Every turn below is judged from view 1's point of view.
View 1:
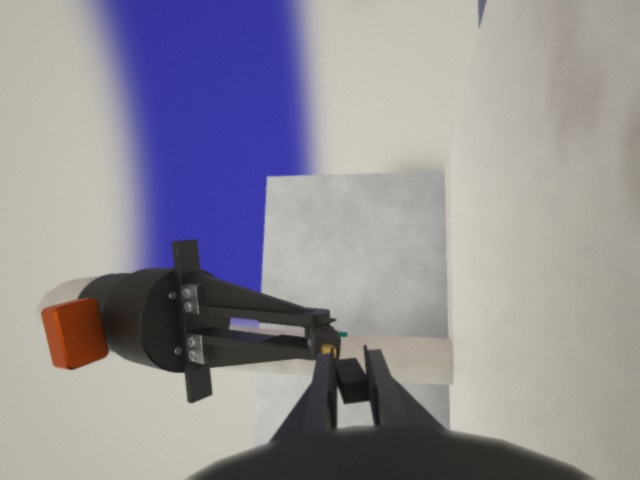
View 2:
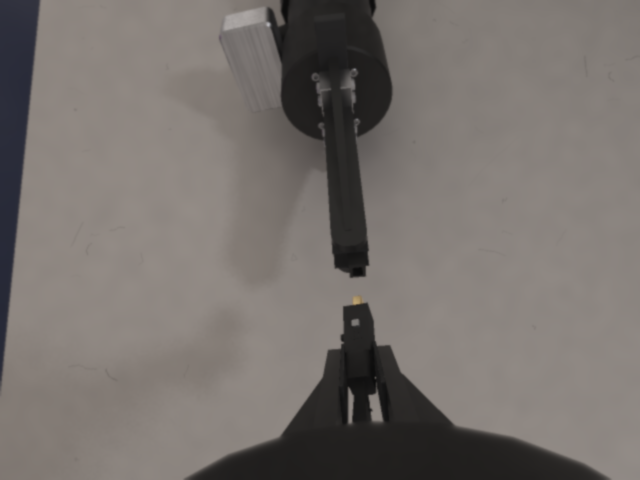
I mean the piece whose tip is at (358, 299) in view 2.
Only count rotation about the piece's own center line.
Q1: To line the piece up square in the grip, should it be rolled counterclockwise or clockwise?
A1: counterclockwise
